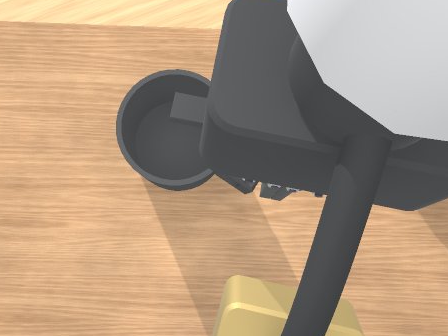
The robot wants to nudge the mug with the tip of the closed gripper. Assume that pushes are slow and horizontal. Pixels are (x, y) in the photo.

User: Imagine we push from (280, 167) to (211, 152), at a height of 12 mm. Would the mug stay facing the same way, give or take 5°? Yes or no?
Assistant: Yes
